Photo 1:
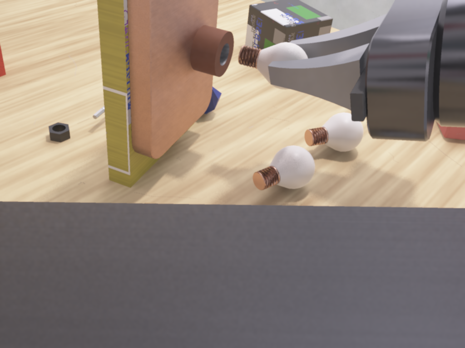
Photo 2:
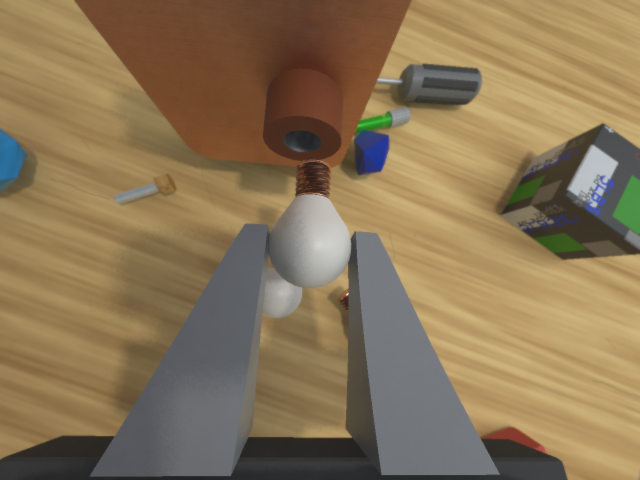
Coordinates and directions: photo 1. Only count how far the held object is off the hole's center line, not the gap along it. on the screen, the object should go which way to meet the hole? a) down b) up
a
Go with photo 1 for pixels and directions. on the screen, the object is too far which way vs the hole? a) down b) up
b
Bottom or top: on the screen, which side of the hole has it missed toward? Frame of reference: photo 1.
top
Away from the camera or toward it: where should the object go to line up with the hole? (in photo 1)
Toward it
